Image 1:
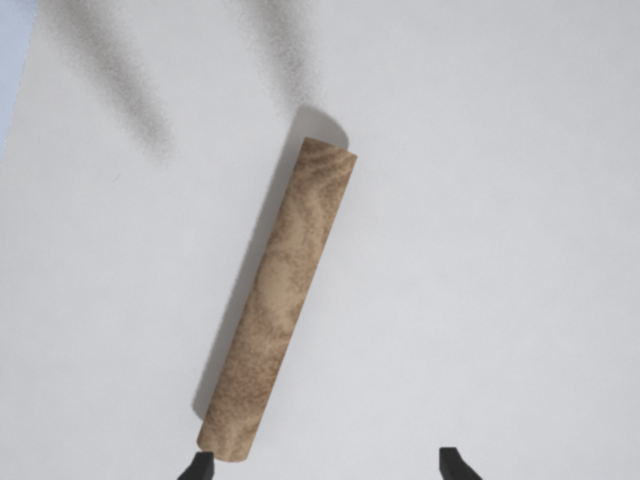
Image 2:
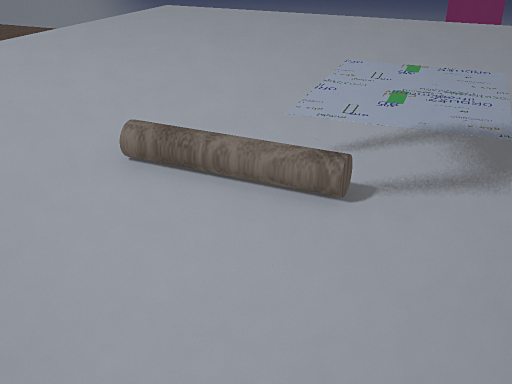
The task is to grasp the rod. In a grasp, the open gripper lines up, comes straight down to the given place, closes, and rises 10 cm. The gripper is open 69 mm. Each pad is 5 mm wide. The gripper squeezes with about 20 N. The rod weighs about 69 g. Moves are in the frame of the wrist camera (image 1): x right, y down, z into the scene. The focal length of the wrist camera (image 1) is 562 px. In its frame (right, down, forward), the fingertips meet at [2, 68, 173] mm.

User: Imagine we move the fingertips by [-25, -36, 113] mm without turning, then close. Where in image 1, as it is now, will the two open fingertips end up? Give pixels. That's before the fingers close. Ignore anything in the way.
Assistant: [207, 304] and [342, 301]

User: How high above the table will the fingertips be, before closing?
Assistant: 27 mm

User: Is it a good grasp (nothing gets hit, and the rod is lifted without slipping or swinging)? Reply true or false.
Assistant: false

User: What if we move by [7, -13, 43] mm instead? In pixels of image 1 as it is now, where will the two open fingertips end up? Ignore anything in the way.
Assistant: [254, 384] and [433, 381]

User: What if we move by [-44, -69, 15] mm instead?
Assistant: [89, 237] and [296, 233]

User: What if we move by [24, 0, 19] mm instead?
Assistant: [295, 440] and [497, 437]
